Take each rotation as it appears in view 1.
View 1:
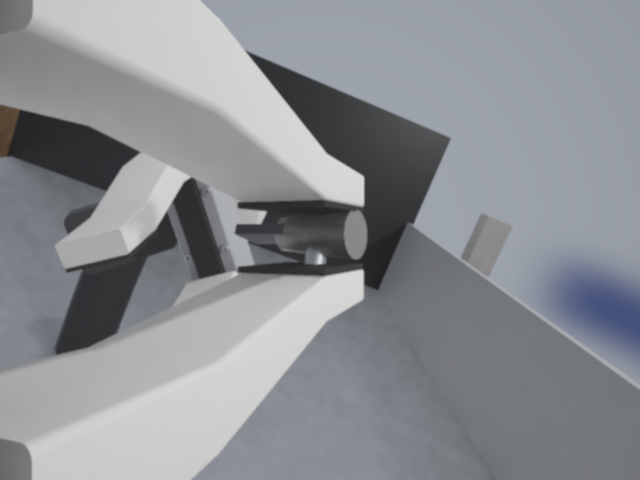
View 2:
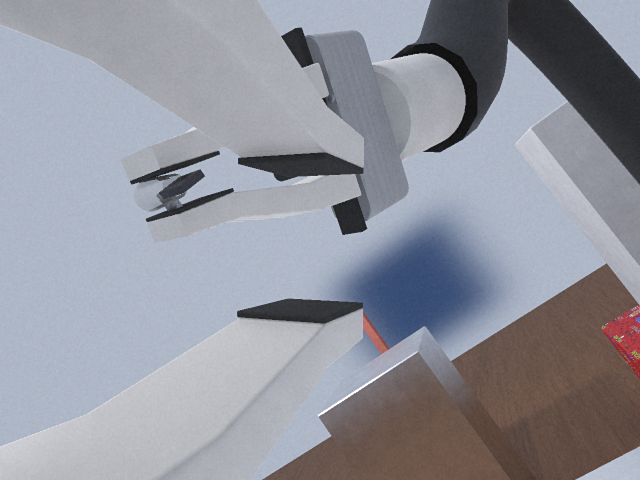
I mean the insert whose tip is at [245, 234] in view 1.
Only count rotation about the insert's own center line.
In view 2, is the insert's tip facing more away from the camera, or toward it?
toward

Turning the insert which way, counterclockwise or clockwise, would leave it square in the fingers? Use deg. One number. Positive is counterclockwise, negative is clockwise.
16
